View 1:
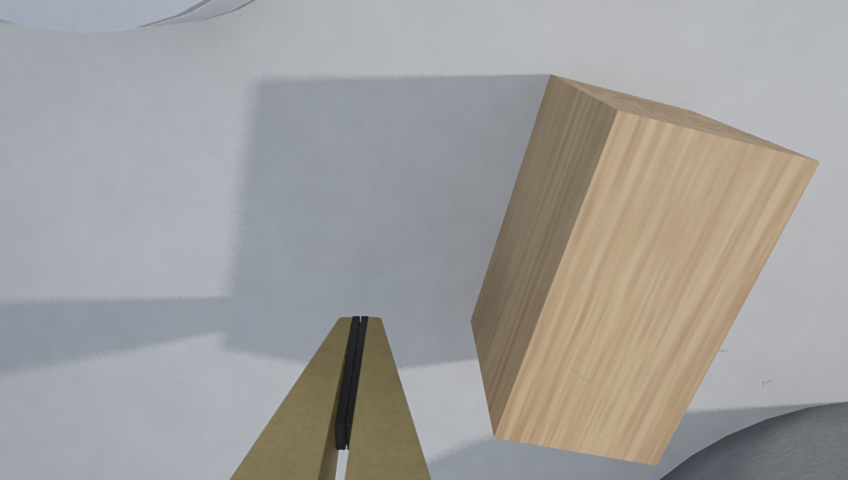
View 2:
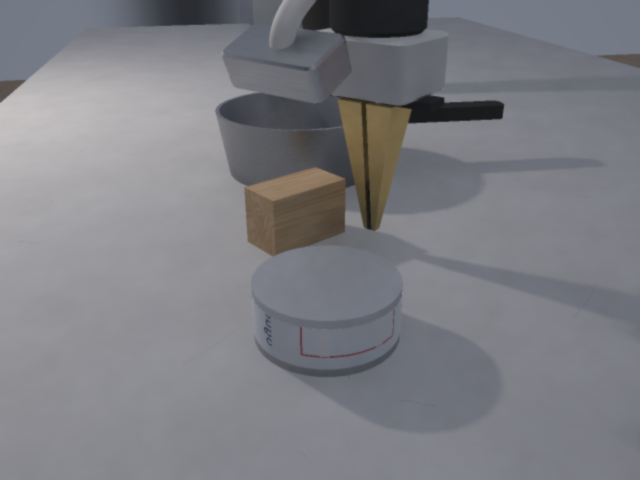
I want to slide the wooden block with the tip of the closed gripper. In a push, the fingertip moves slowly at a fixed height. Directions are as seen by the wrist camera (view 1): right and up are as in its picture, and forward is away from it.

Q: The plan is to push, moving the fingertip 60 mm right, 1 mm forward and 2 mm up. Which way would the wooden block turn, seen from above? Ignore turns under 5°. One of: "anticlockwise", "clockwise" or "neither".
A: anticlockwise
